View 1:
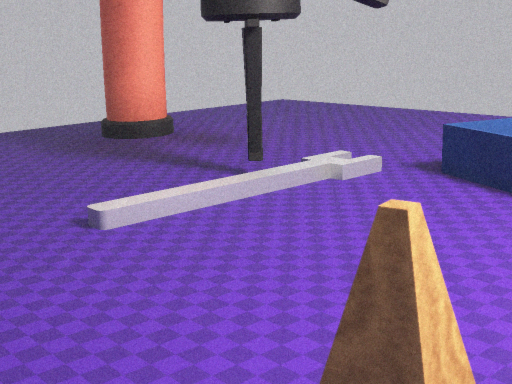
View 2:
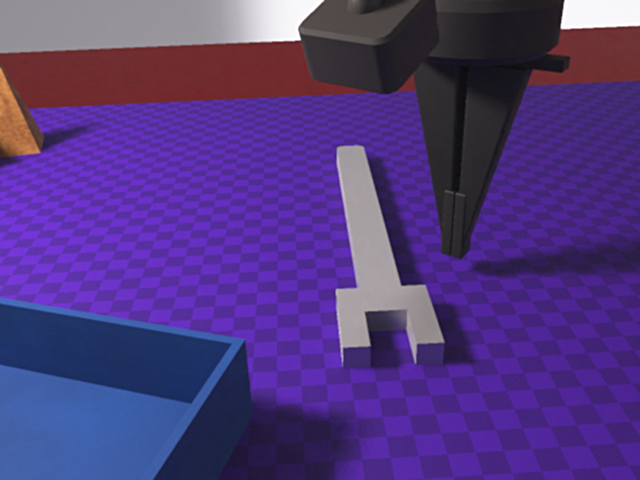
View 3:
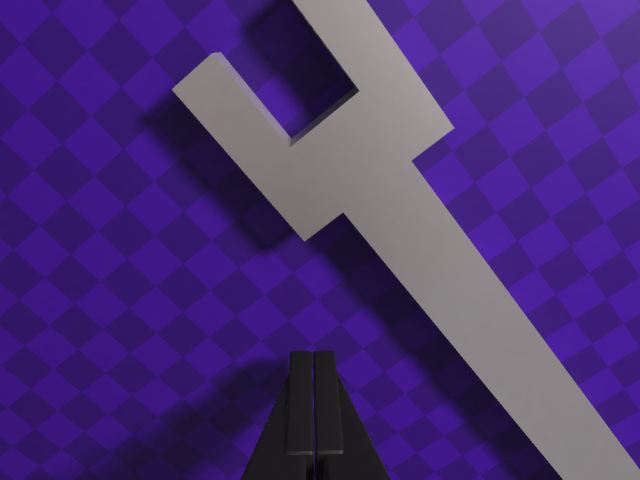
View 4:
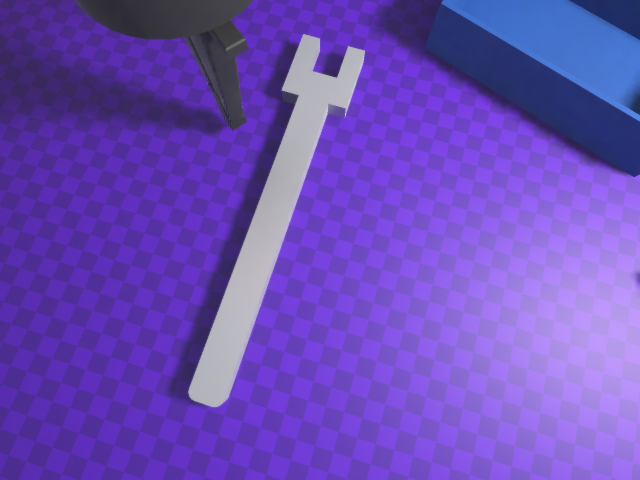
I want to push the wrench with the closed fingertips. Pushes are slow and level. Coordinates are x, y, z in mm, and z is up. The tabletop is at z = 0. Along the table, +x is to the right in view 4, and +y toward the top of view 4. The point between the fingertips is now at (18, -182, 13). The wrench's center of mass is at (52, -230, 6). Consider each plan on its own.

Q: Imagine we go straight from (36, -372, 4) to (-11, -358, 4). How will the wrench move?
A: It slides, and turns clockwise by about 10° (seen from above).

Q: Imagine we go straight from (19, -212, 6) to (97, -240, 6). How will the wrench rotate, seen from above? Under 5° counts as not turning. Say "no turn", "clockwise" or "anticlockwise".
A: clockwise

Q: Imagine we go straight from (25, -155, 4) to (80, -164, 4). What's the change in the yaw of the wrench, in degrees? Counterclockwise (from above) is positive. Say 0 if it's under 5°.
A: -14

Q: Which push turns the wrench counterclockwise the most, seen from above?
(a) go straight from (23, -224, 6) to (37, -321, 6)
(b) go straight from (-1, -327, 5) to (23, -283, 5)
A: (a)

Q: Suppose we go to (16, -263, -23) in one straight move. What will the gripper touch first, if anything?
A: The table

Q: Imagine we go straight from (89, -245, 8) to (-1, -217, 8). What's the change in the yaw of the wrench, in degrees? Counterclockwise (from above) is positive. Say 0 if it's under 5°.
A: -27

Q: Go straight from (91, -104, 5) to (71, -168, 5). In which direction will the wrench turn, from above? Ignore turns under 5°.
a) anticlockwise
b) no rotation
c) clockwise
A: b

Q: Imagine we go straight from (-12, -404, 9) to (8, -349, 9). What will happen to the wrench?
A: It slides along with almost no turn.

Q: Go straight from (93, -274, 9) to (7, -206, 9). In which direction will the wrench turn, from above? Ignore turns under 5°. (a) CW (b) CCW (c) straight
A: a

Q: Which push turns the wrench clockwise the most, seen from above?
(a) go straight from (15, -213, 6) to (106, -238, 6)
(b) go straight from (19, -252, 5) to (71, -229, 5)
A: (a)

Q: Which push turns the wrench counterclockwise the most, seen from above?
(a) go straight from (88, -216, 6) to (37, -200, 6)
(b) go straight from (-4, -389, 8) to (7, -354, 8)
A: (a)

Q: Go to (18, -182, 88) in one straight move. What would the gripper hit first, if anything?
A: Nothing
